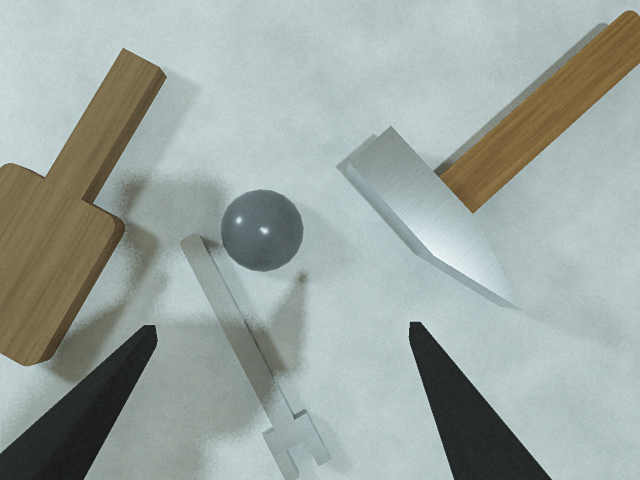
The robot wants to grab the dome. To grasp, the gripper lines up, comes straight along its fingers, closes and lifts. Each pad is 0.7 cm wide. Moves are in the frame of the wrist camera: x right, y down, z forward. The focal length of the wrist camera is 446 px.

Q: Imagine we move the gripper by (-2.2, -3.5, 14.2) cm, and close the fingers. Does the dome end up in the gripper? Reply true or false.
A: false

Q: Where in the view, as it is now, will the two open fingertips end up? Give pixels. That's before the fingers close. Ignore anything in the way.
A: (207, 224) and (324, 223)

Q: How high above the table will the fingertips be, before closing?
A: 1.6 cm

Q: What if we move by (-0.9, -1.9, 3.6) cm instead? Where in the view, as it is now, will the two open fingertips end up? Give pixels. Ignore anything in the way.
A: (168, 258) and (362, 255)

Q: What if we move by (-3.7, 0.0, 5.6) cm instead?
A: (114, 303) and (287, 301)

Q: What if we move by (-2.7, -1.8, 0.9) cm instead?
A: (76, 264) and (312, 261)

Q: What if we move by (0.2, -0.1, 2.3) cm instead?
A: (187, 314) and (400, 311)
